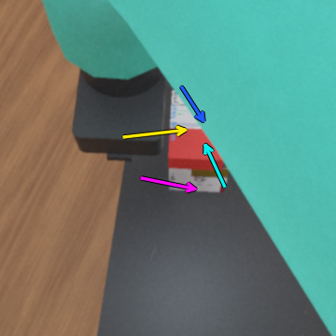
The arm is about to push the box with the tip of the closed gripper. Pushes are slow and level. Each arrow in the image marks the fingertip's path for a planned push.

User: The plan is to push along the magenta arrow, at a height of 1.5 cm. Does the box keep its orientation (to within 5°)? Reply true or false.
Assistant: false
